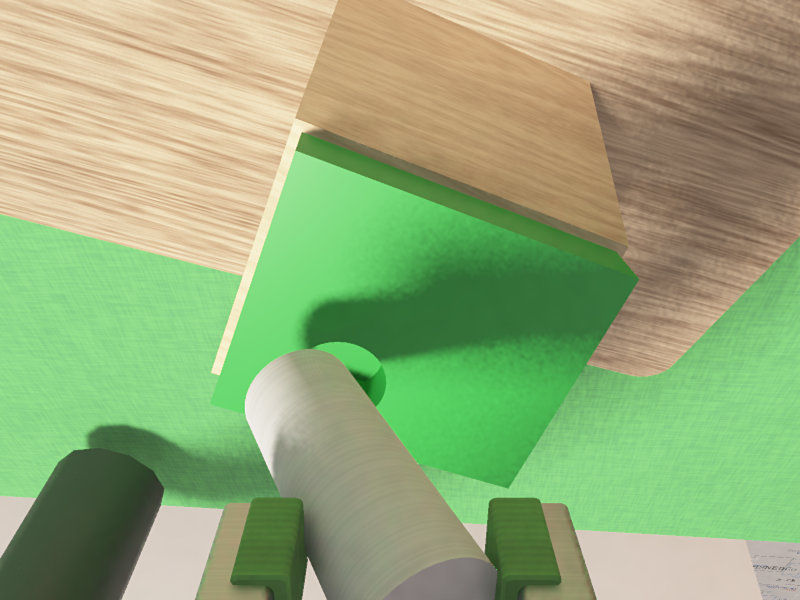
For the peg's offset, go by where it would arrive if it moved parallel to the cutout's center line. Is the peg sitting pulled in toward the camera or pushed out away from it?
Pulled in toward the camera, 11 mm.

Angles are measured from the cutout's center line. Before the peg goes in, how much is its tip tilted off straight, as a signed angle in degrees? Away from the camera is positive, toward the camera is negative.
+4°

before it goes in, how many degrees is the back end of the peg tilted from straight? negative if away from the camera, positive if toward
+4°

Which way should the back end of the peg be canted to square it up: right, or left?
It should be canted left.

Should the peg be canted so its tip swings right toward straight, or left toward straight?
Right

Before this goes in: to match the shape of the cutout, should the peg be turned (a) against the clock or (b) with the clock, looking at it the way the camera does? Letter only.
b

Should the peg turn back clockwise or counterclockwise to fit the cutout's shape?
clockwise

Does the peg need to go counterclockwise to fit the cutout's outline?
No

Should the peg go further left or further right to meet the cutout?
right
